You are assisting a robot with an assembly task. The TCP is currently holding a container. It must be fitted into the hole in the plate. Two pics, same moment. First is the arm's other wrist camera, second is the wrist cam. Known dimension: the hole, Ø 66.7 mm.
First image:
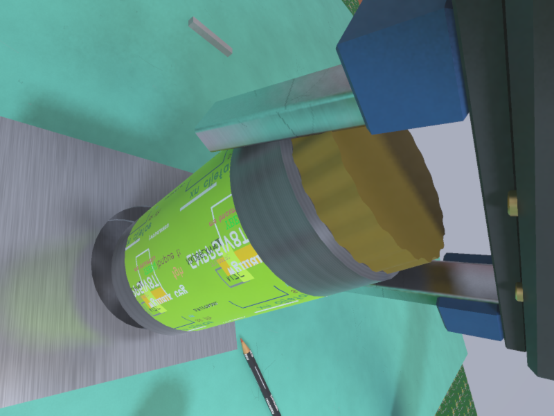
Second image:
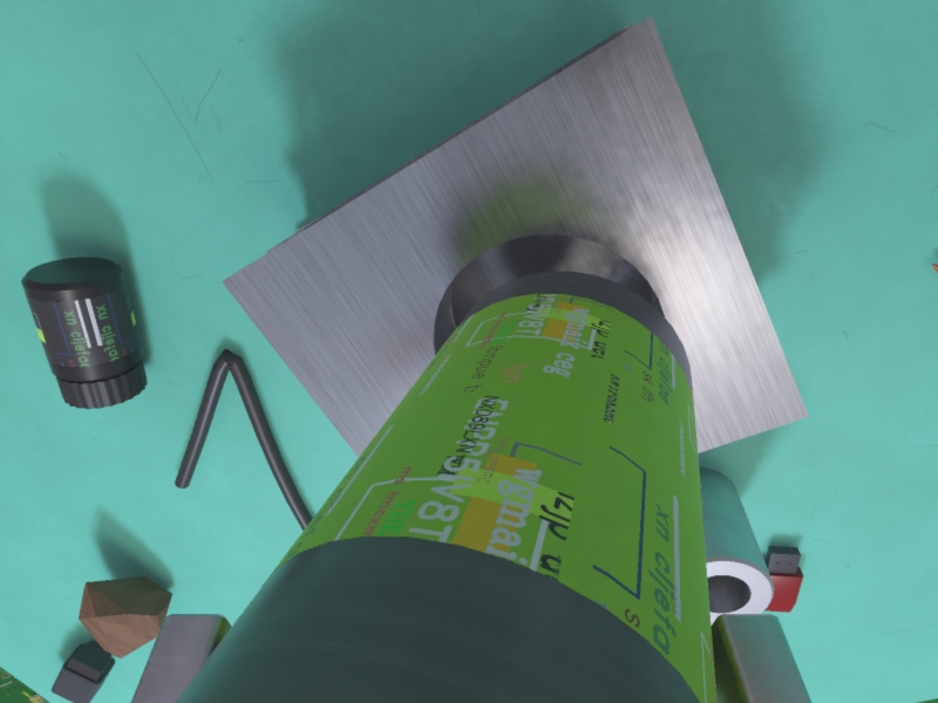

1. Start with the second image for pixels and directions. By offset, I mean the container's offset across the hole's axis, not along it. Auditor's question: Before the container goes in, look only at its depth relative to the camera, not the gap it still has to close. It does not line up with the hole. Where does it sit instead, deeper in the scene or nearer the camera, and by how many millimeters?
Deeper in the scene, 3.8 mm
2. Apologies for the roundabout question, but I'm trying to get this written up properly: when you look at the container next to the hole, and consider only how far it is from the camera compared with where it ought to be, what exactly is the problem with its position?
It's too far from the camera
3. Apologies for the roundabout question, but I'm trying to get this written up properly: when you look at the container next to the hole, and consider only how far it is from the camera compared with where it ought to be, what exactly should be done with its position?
Move it closer to the camera
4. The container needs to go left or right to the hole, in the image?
Left
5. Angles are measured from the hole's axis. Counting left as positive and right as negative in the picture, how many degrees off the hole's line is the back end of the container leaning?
9°
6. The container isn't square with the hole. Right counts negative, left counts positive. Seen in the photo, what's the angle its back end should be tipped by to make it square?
-9°
